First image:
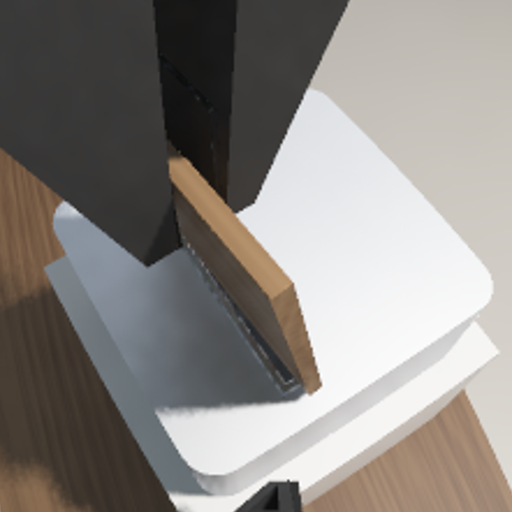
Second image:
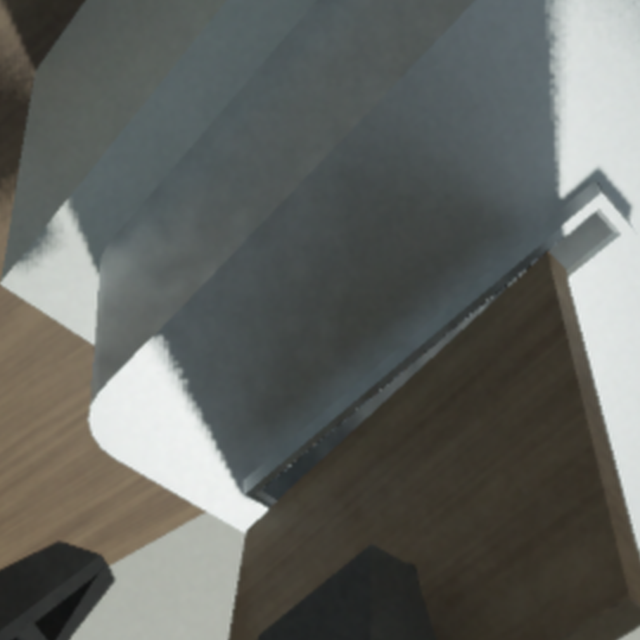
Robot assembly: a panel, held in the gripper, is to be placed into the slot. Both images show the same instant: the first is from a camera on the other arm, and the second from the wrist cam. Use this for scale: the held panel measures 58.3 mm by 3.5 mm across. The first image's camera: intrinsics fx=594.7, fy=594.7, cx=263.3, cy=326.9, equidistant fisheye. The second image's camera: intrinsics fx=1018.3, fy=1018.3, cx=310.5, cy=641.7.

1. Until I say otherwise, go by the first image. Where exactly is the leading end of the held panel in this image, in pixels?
[237, 293]

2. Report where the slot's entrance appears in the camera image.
[223, 277]

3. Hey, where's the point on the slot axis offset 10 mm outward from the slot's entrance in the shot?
[221, 255]

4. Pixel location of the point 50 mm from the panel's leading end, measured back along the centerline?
[174, 179]

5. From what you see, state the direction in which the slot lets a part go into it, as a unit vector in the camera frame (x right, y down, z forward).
[-0.01, 0.40, 0.92]

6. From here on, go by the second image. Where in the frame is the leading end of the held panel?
[387, 413]

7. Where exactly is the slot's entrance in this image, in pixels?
[419, 377]

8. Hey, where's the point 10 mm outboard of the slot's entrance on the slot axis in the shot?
[431, 427]

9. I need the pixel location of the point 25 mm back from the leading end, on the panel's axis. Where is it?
[386, 529]

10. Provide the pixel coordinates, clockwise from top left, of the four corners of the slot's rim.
[261, 493], [597, 214], [615, 234], [280, 505]

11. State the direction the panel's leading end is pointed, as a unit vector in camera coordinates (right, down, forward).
[0.06, -0.71, 0.70]

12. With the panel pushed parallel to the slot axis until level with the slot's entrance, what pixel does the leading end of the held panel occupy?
[386, 405]

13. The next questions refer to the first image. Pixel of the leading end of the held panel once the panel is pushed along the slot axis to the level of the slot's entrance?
[237, 296]

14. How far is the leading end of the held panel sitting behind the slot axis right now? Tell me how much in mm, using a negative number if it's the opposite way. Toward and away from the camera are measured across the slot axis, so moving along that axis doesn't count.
-5

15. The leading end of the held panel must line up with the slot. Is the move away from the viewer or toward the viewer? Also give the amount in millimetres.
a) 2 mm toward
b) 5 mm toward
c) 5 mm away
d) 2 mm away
c

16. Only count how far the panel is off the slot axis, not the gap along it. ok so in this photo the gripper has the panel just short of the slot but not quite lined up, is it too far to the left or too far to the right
too far to the right

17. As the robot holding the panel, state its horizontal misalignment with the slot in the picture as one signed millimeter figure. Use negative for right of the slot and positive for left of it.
-3 mm

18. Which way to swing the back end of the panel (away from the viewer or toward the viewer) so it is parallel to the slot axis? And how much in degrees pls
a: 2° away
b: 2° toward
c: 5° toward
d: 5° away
d

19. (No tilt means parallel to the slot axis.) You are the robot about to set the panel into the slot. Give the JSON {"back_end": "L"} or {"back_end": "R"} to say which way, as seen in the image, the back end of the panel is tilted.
{"back_end": "L"}

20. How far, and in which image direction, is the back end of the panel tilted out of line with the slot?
10° to the left

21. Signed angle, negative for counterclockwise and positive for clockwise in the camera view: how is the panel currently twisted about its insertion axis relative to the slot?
-3°

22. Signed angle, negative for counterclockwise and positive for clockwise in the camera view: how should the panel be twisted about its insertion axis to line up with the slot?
3°
